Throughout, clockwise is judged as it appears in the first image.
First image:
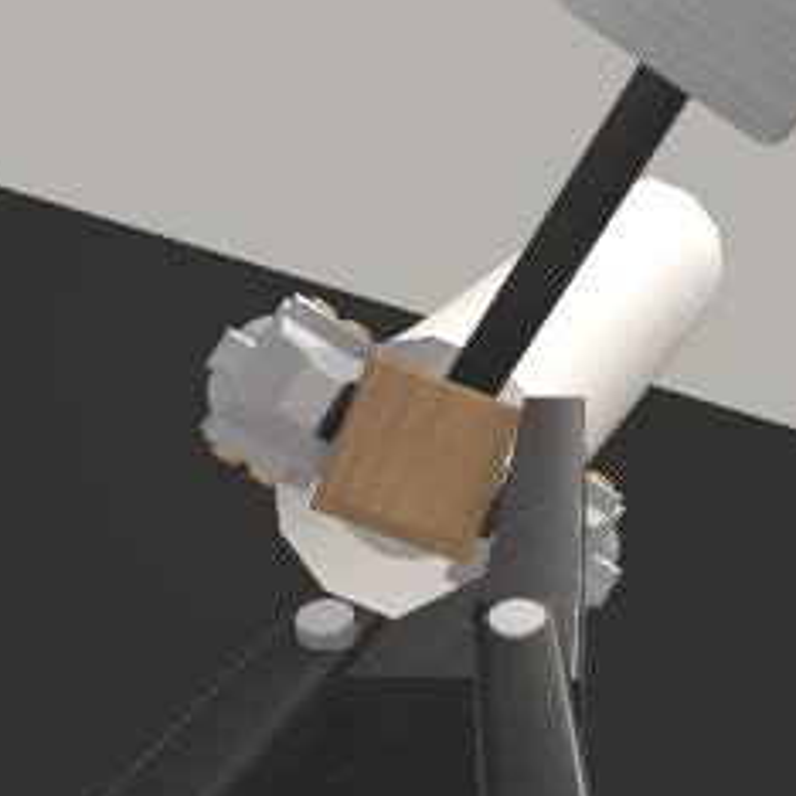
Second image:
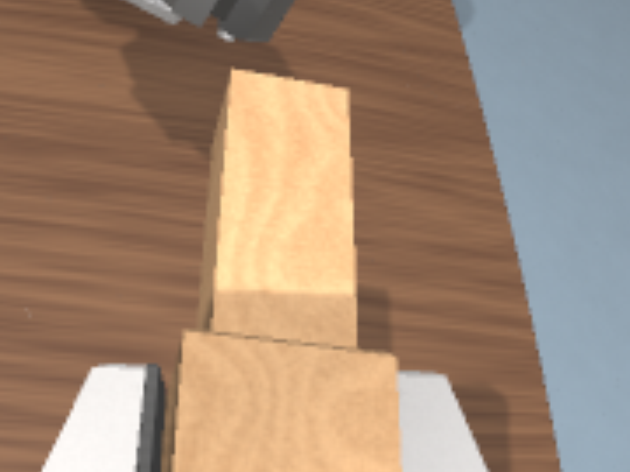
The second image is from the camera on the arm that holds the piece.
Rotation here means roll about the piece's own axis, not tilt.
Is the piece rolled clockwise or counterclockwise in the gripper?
counterclockwise
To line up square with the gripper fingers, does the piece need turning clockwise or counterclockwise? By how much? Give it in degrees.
11° clockwise
